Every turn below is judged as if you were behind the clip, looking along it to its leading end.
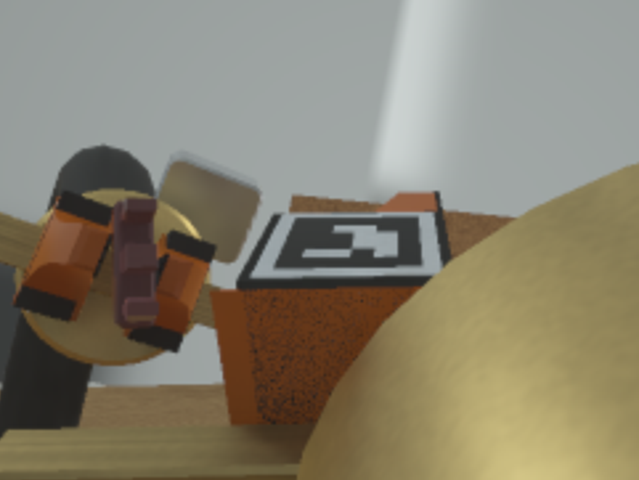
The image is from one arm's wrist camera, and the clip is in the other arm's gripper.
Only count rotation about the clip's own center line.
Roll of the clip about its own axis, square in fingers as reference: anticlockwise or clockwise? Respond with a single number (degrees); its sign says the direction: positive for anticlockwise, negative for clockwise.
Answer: -21
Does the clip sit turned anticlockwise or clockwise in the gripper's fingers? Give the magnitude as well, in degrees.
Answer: clockwise, 21°
